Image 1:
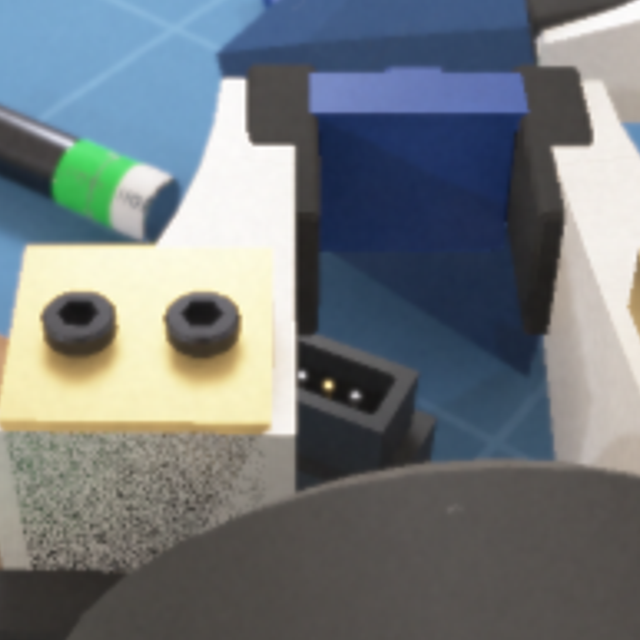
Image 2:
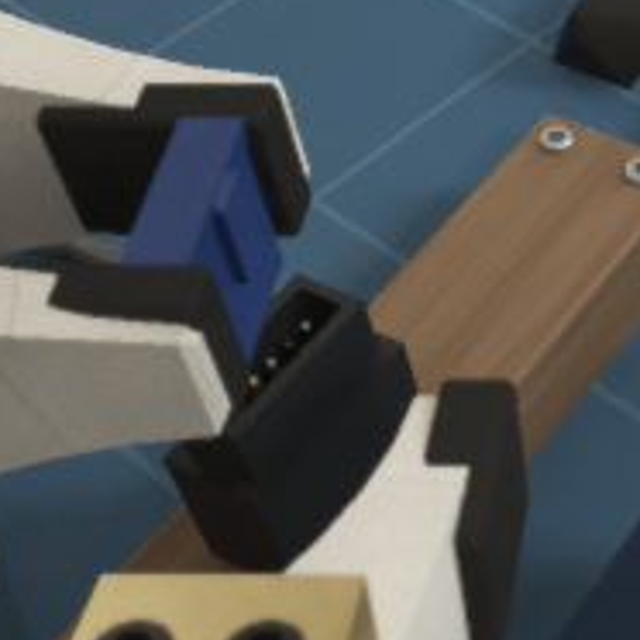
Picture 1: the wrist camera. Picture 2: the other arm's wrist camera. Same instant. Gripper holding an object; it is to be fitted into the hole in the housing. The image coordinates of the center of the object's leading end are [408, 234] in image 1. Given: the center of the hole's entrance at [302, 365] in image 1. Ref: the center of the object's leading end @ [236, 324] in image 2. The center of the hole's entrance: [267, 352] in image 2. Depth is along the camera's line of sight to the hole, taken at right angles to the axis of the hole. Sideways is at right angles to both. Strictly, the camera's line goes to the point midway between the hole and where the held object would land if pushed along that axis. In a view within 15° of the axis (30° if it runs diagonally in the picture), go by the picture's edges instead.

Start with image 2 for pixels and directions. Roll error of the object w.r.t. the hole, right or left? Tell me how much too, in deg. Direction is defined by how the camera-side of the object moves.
26.1° right
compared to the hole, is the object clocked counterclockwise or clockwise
counterclockwise
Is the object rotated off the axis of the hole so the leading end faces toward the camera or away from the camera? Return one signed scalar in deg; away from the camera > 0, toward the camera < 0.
-1.9
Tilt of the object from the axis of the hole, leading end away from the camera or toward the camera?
Toward
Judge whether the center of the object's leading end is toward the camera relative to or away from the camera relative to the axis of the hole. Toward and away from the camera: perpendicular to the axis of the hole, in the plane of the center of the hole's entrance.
Toward
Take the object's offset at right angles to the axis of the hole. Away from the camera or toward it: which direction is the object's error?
Toward the camera.
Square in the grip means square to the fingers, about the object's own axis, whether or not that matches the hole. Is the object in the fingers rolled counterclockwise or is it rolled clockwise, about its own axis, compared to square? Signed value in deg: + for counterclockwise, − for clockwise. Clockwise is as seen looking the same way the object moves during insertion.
0.0
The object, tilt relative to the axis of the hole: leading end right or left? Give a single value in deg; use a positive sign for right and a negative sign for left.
-0.9
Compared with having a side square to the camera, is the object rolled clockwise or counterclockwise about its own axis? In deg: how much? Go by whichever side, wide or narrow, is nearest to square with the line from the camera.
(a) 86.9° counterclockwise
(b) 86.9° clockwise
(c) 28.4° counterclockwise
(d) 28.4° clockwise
d
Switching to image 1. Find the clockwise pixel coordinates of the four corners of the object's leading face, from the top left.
[315, 216], [498, 215], [503, 253], [316, 253]
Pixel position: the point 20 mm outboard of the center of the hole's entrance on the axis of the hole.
[311, 215]
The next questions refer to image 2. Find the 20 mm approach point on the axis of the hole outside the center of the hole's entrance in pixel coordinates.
[212, 215]
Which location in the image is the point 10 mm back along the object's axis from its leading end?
[206, 247]
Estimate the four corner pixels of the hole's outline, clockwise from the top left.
[299, 286], [343, 305], [233, 422], [188, 401]
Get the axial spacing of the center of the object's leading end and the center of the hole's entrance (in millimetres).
15.1
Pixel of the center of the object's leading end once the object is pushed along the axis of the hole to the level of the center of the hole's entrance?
[277, 423]
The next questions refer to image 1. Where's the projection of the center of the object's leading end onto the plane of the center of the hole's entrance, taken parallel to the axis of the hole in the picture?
[396, 344]
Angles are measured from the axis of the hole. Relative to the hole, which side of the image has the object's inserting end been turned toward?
Right
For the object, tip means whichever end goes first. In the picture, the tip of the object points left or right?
right
